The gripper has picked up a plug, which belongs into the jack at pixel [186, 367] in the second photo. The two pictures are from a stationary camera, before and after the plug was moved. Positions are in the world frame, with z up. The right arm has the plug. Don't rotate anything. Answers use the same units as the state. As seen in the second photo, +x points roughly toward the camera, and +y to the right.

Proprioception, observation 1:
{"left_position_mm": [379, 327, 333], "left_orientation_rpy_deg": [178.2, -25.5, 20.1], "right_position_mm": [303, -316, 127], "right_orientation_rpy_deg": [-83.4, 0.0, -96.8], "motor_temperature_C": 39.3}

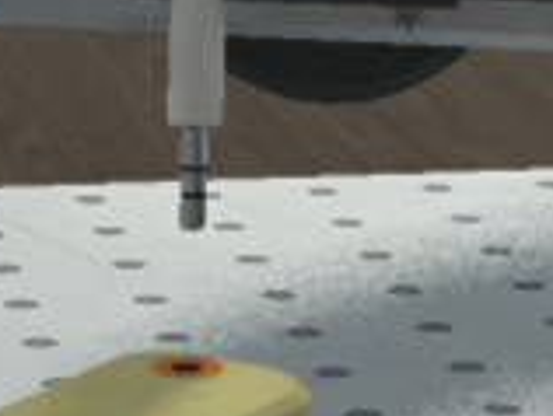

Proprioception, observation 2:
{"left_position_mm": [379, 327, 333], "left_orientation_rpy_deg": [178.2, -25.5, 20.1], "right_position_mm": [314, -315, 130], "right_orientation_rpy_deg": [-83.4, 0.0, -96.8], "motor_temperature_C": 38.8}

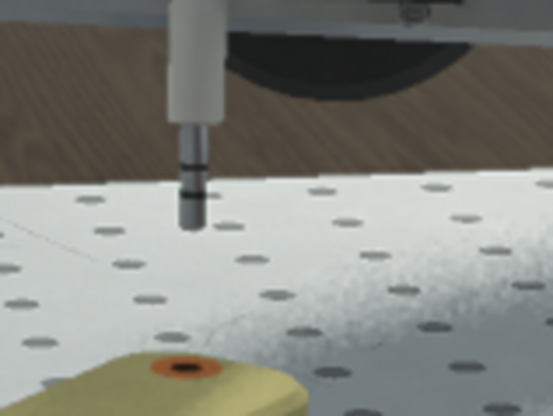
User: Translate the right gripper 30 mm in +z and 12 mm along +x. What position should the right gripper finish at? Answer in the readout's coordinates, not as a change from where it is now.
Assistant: [326, -315, 160]
